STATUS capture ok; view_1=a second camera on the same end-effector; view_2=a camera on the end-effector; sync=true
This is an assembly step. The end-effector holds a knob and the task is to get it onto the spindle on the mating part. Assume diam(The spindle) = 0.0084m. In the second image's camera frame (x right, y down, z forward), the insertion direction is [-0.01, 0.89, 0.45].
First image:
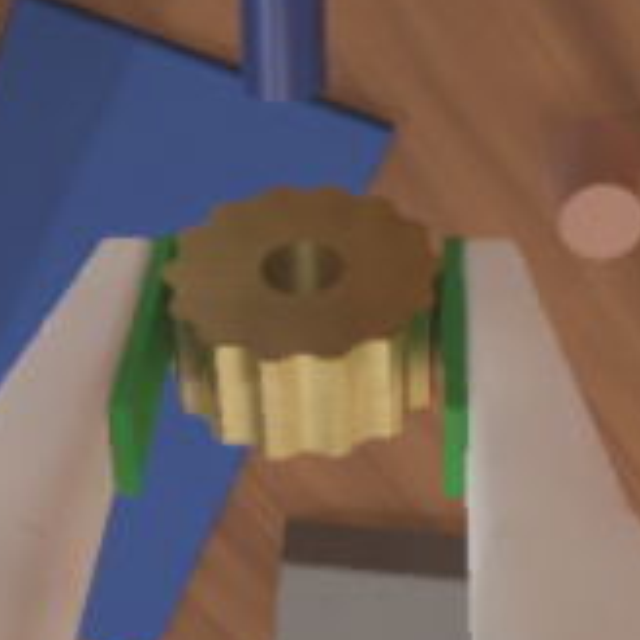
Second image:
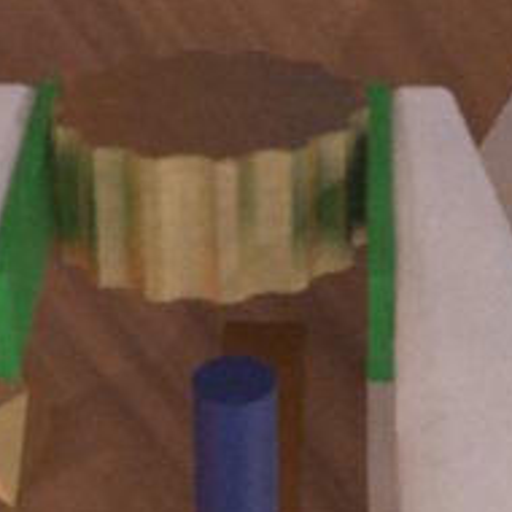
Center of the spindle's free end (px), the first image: x=284, y=83
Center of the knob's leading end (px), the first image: x=302, y=267
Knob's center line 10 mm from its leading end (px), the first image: x=306, y=340
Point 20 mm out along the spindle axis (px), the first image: x=289, y=256
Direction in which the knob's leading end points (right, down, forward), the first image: [0.00, -0.79, -0.61]
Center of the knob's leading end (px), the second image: x=212, y=233
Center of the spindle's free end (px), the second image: x=234, y=379
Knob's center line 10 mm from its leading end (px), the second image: x=210, y=132
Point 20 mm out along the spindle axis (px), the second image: x=231, y=205
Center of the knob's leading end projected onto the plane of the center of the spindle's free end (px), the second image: x=215, y=401
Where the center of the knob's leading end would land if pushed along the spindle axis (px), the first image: x=298, y=99
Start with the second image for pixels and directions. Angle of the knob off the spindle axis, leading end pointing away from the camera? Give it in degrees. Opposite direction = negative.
-8
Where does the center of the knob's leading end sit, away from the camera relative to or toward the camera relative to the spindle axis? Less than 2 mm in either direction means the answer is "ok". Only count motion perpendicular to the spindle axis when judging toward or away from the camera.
Toward
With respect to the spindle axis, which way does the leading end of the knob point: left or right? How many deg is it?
0°
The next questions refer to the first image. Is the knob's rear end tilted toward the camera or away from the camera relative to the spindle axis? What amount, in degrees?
8° away
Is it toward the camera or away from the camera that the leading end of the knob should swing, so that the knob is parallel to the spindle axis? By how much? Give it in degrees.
8° away
